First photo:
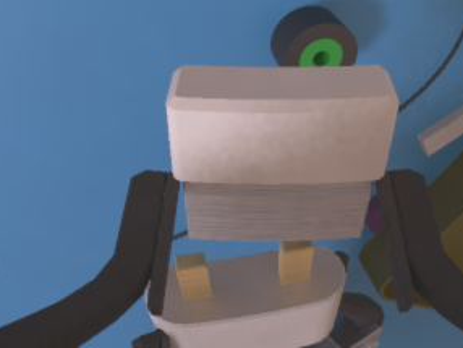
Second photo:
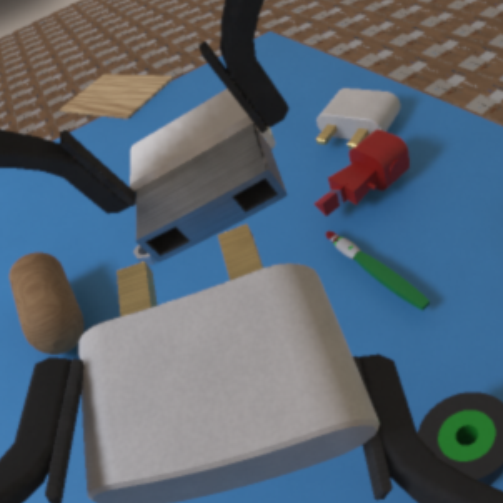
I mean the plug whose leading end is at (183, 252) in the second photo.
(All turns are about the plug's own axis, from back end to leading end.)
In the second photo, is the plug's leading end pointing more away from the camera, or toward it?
away

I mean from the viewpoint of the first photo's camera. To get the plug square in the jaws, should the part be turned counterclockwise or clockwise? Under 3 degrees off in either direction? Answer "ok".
counterclockwise

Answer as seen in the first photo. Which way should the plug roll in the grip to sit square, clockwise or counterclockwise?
counterclockwise

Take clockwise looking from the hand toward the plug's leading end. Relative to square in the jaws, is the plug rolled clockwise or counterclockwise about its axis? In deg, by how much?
21 degrees counterclockwise
